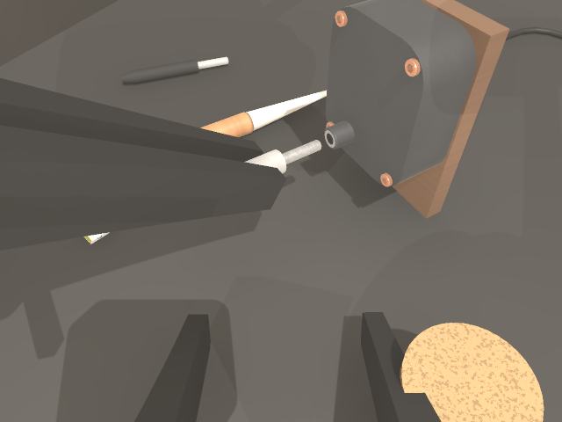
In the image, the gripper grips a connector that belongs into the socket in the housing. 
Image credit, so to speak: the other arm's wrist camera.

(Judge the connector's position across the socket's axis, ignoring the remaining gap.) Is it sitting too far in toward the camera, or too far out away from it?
Too far in toward the camera
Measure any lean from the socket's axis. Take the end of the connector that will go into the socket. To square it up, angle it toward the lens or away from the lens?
Toward the lens
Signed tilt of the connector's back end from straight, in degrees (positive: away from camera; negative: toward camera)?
-7°
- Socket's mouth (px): [329, 138]
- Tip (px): [319, 144]
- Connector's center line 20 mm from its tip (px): [274, 163]
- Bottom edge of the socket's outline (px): [332, 144]
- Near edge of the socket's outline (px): [332, 137]
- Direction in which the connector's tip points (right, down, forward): [0.81, -0.39, 0.45]
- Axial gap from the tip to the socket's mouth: 7.2 mm
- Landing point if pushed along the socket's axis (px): [335, 137]
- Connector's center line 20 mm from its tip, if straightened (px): [271, 163]
